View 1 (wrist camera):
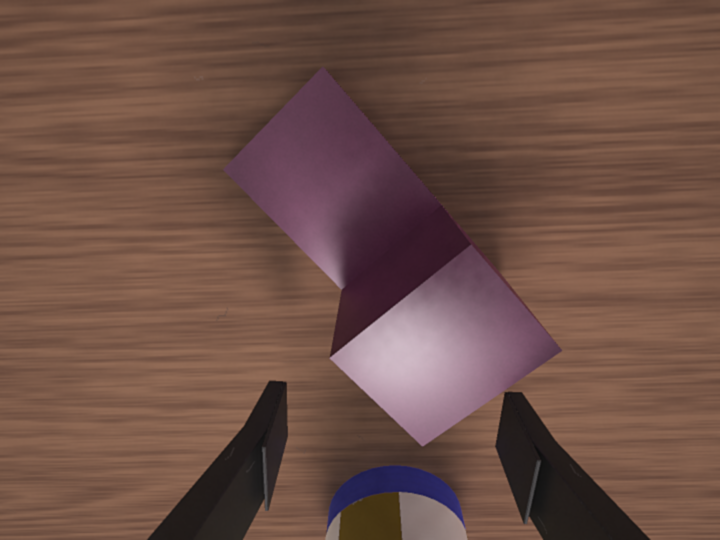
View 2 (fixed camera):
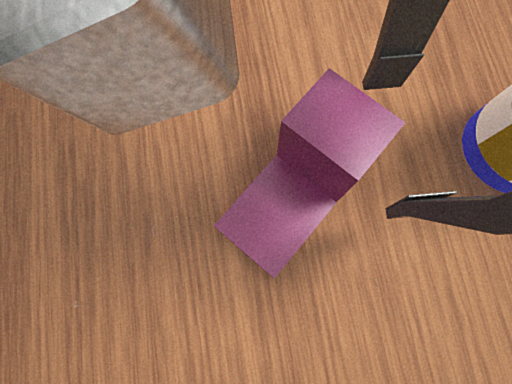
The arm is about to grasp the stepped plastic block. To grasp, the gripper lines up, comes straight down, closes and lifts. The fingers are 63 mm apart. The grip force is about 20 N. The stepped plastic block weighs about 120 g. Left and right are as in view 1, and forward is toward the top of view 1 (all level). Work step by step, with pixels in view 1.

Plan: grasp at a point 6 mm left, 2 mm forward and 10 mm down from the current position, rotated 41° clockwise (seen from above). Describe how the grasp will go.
Open fingertips: (298, 326) and (442, 445)
Their height above the table: 40 mm
Way in: clear.
The fingers overlap it by 17 mm from their tips.
Width at the pads: 38 mm
Once gripped, the pads press on it head-on.
Weight: about 120 g
Center of mass: (410, 283), 25 mm horizontally from the middle of where it's gripped
The pads can hold that.
Answer: It's held firmly, and lifts cleanly.
